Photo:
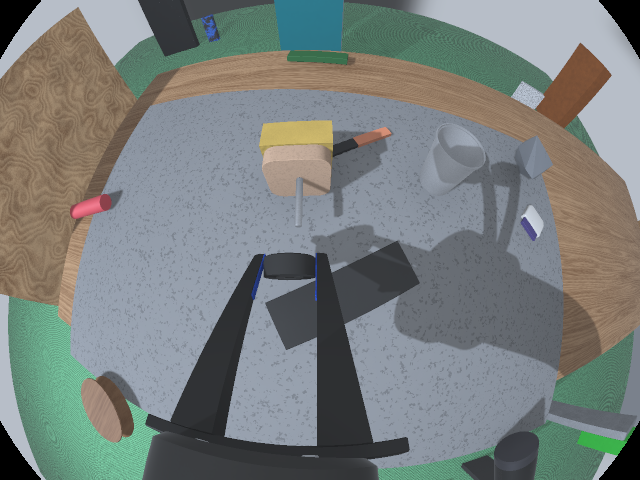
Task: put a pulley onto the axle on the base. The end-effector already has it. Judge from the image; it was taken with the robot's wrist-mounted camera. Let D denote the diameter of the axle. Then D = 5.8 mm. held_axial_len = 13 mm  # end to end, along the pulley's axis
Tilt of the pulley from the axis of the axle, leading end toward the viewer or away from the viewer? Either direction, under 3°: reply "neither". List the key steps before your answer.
If it were straight, the pulley would be seen about 77° from end-on
It's seen about 79° from end-on
Its tail end leans 79 - 77 = 2° away from the viewer, so its leading end points toward the viewer
Answer: neither

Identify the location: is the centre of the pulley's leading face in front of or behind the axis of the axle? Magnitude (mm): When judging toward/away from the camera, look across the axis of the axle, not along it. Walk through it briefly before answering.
Leading end at x=289, y=258, axle at x=298, y=226
Gap along the axis ≈ 26.1 mm
Pushed straight on, it lands at x=290, y=222
Its miss has a component of 3.9 px toward the viewer
Scale that way ≈ 0.49 px/mm
Offset = 3.9 / 0.49 = 8.0 mm
Answer: In front, 8.0 mm

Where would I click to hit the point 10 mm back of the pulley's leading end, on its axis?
x=289, y=272

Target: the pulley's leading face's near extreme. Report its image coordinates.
x=289, y=252

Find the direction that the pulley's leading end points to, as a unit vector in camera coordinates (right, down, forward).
[-0.03, -0.96, 0.27]

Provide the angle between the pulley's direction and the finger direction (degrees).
43°

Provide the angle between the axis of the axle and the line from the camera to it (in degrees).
69°
